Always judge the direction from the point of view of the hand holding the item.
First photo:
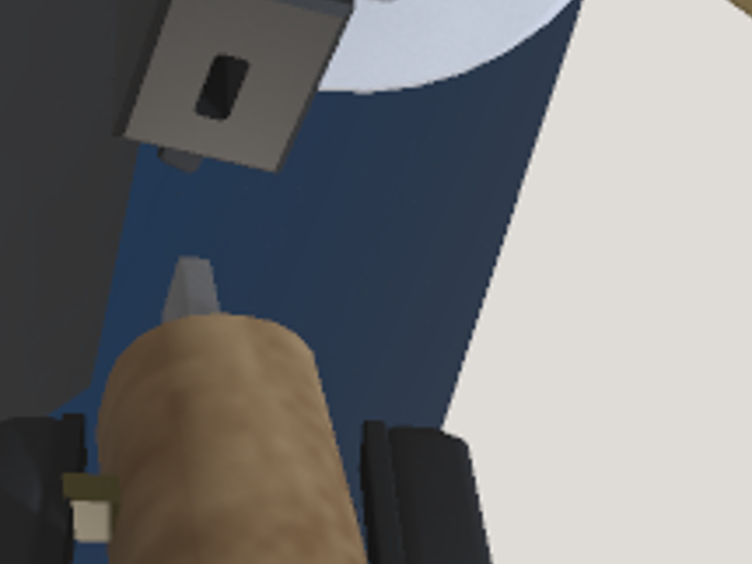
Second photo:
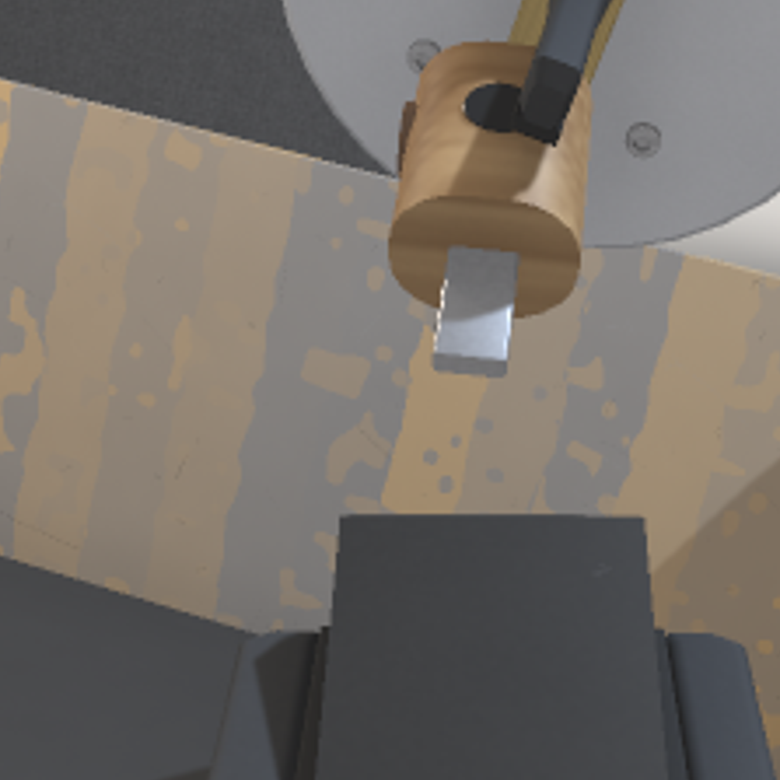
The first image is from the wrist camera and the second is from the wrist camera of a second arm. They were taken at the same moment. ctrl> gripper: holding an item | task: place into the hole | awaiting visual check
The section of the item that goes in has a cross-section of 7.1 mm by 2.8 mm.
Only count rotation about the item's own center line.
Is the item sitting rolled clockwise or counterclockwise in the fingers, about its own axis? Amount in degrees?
13 deg clockwise
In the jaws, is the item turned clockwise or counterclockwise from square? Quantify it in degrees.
13 deg clockwise
